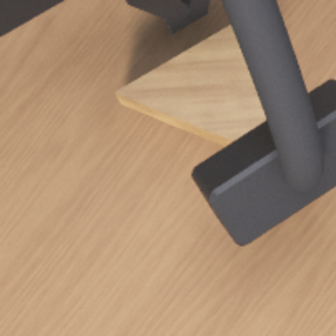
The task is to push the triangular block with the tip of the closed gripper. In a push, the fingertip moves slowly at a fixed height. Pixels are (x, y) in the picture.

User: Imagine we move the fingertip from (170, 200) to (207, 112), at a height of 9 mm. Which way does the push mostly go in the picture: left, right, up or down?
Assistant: up

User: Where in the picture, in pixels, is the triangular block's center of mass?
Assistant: (214, 91)

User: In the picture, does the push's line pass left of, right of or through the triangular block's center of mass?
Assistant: Through it

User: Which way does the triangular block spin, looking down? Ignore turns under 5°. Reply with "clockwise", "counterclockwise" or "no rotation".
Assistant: no rotation
